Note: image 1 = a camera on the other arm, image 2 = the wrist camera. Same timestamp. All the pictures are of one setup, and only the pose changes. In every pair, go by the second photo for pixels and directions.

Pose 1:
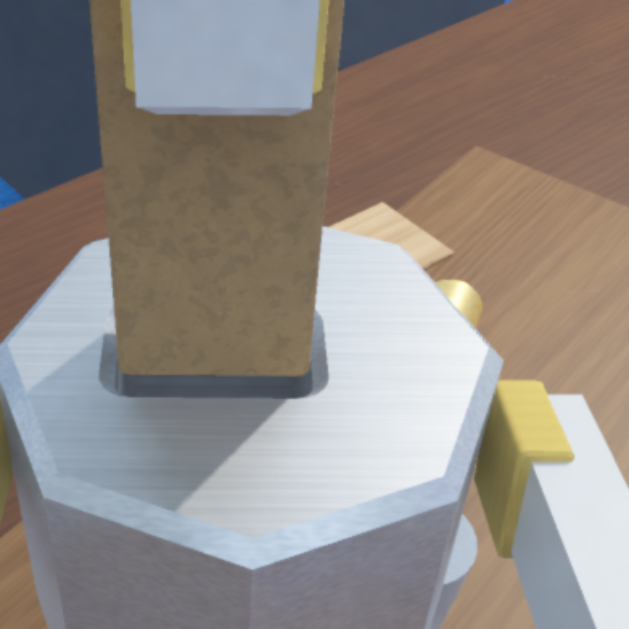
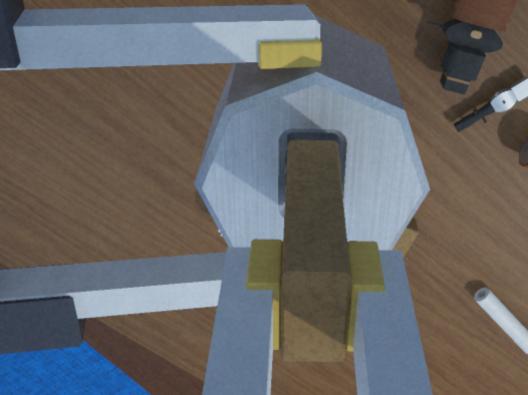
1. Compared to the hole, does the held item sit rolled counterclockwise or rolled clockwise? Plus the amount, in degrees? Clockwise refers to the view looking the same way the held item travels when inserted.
0°
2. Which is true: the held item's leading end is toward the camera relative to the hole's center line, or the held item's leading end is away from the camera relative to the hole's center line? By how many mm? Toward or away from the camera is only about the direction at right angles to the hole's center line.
0.0 mm
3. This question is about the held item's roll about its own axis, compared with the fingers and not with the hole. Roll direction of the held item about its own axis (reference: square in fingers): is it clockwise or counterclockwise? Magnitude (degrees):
0°
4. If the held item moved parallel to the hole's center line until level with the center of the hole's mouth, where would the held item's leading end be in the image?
[311, 177]
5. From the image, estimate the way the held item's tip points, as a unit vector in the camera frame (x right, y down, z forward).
[-0.01, -0.56, 0.83]

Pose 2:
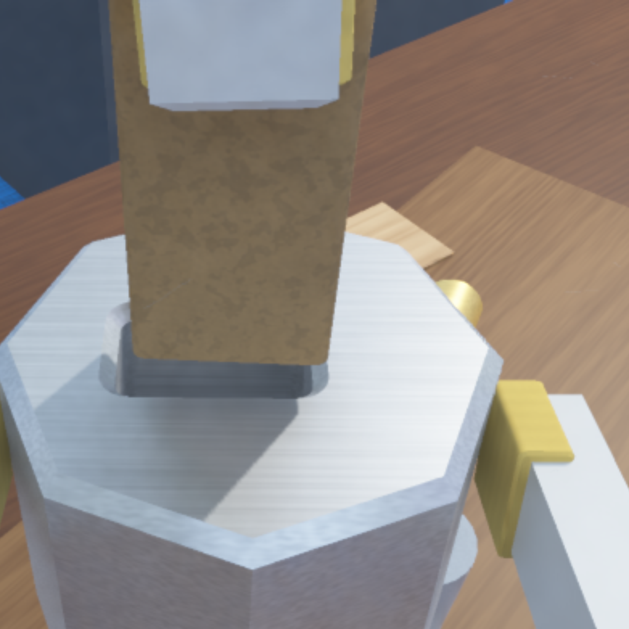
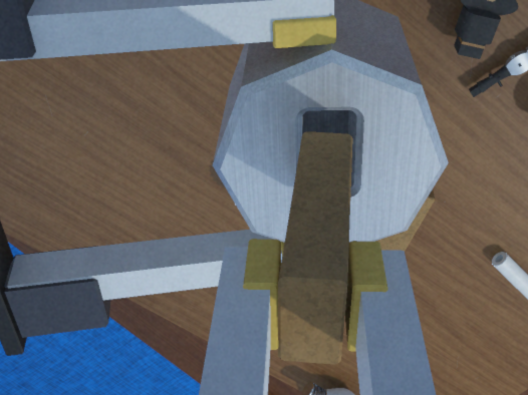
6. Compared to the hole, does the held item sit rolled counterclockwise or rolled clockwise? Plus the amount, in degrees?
2° clockwise
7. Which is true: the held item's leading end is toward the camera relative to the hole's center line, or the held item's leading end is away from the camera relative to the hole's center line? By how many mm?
2.3 mm away
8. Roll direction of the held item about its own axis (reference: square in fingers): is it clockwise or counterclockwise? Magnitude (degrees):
0°
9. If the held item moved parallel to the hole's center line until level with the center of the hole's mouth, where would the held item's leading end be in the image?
[325, 161]
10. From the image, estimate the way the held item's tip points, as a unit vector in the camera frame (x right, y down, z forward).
[0.07, -0.61, 0.79]

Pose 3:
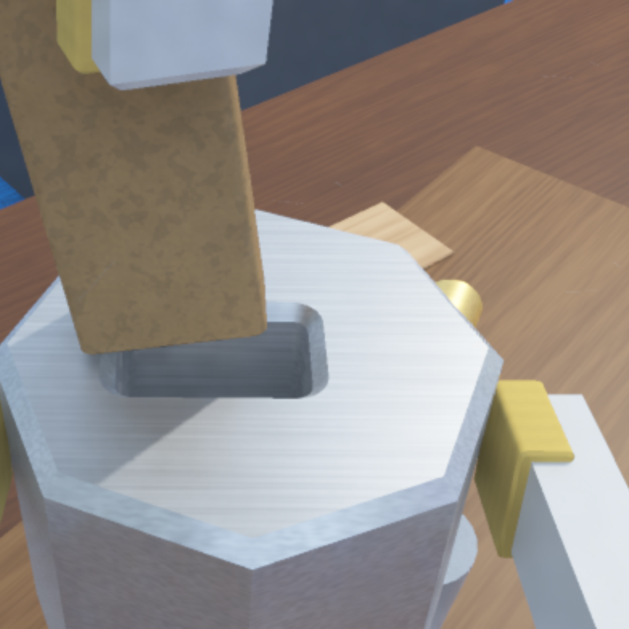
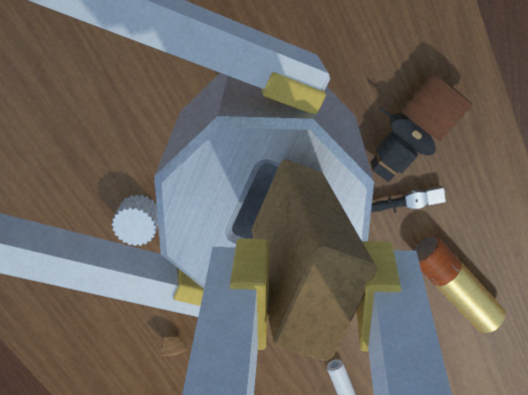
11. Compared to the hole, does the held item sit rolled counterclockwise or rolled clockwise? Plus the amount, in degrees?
0°
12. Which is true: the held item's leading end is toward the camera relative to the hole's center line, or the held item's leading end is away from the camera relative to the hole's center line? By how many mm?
3.5 mm toward
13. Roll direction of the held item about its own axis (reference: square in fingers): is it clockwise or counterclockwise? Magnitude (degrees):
22° clockwise
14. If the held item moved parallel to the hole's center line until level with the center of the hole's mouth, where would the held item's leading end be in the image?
[287, 199]
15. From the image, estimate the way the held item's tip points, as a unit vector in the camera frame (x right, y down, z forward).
[-0.15, -0.40, 0.90]

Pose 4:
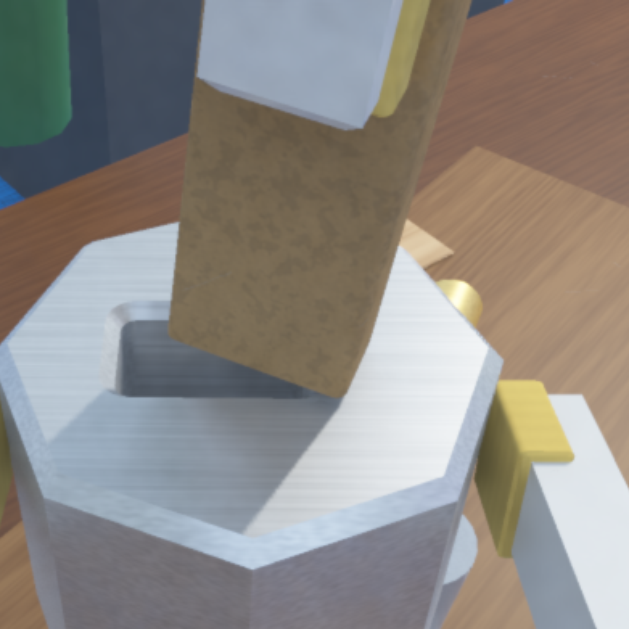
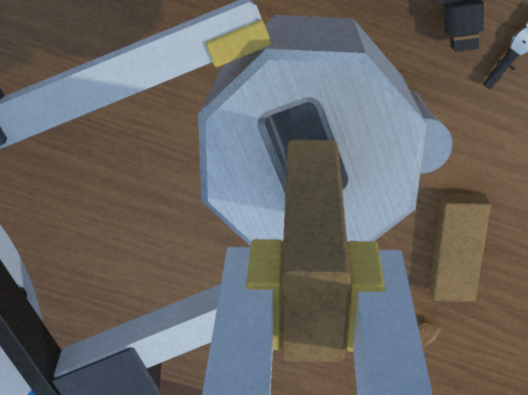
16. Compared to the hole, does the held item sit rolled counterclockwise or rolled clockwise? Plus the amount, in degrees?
22° clockwise
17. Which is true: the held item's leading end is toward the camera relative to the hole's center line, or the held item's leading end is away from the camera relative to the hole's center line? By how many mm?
7.2 mm away
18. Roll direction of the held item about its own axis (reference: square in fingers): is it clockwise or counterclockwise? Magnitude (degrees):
0°
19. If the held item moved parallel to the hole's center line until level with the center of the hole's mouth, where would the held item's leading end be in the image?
[311, 175]
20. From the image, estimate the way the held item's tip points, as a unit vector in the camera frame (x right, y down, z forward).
[-0.01, -0.56, 0.83]

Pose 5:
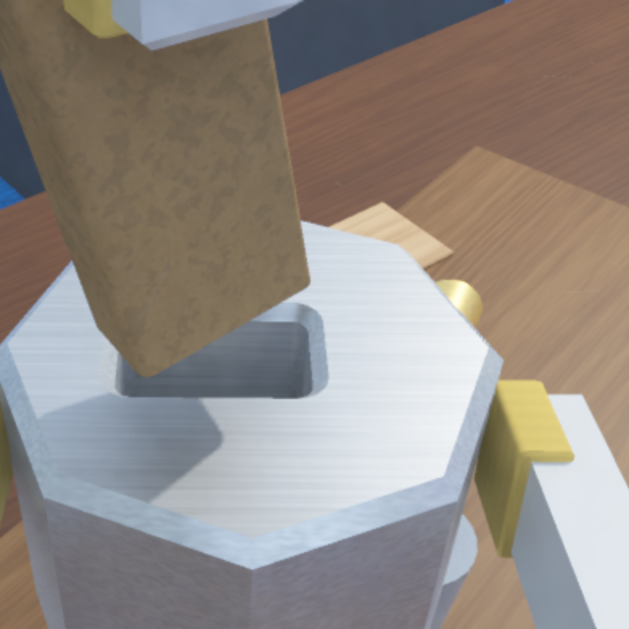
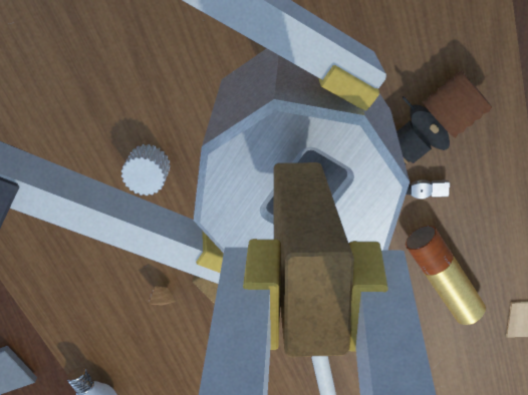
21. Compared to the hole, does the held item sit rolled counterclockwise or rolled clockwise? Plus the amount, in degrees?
32° counterclockwise
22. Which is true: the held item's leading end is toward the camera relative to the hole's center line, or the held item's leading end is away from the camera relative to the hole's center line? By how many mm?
3.4 mm toward
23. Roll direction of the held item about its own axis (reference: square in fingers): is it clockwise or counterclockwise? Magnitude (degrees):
0°
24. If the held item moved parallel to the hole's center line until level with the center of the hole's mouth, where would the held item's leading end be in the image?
[297, 184]
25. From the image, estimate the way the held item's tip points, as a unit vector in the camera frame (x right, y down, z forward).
[-0.09, -0.40, 0.91]

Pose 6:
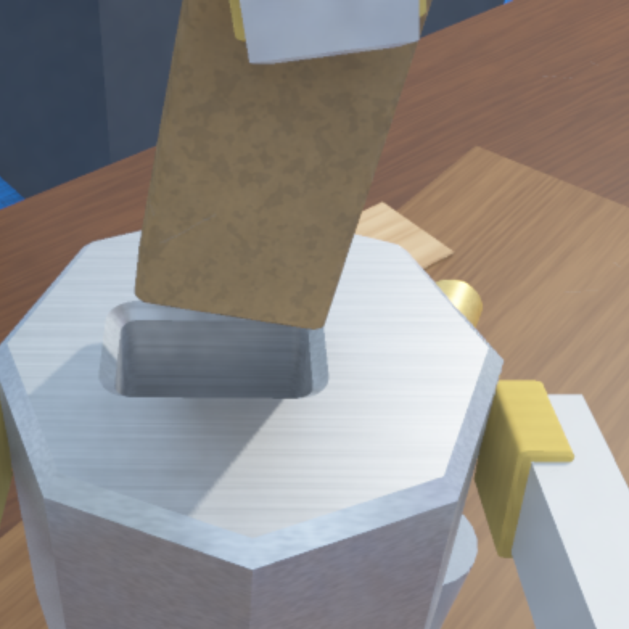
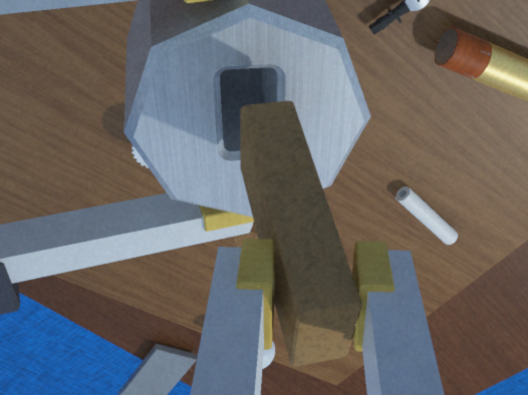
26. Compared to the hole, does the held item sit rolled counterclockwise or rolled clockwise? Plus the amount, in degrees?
0°
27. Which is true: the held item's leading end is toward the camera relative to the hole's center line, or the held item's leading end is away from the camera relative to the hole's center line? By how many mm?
2.5 mm away
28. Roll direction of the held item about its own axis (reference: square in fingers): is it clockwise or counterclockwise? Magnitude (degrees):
3° clockwise
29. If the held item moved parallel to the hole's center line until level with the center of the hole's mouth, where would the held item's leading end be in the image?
[261, 120]
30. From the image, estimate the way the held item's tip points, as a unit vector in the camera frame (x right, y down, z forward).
[-0.24, -0.80, 0.55]
